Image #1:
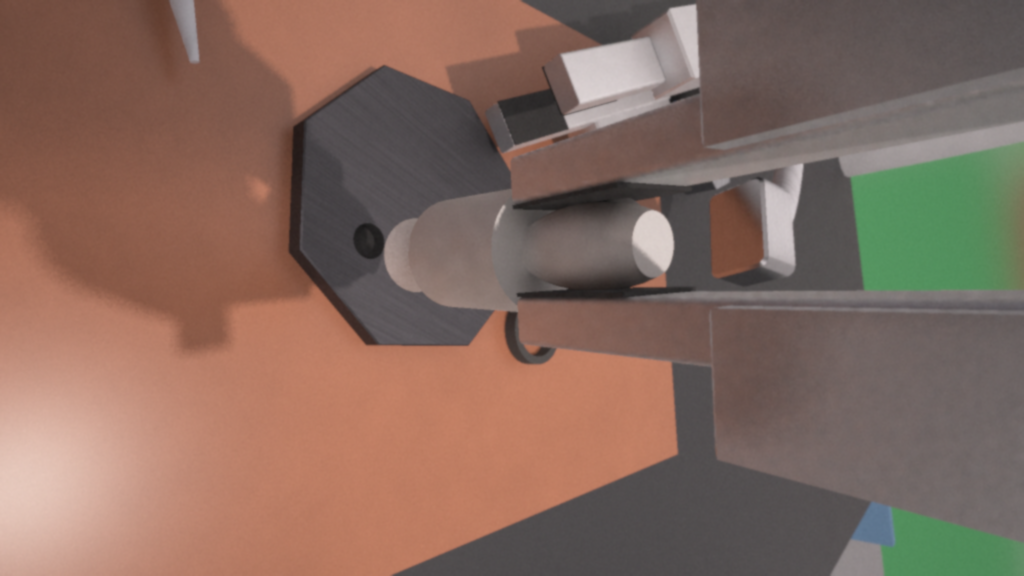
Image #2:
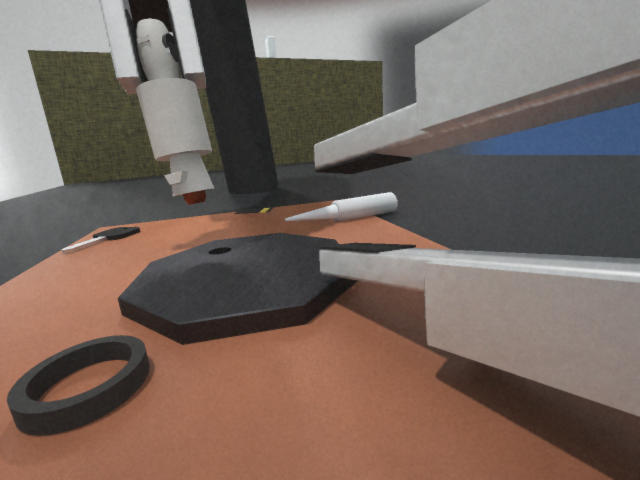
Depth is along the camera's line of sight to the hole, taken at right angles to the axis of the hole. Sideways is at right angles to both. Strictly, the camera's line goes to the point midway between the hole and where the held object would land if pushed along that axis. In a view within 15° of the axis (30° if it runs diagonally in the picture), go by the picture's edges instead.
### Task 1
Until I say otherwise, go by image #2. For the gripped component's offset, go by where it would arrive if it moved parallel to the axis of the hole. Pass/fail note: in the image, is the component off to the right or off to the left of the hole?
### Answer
Off to the left

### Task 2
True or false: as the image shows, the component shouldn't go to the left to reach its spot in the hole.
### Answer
True

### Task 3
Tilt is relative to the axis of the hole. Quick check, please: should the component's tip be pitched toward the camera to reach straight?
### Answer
No

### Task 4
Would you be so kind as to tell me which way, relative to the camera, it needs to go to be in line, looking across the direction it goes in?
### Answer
Toward the camera

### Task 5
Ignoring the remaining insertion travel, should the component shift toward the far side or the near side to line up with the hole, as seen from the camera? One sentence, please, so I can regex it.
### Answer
It should shift toward the near side.

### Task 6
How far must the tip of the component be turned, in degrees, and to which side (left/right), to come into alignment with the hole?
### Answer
5 degrees, left

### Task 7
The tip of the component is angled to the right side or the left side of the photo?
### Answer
It is angled to the right side.
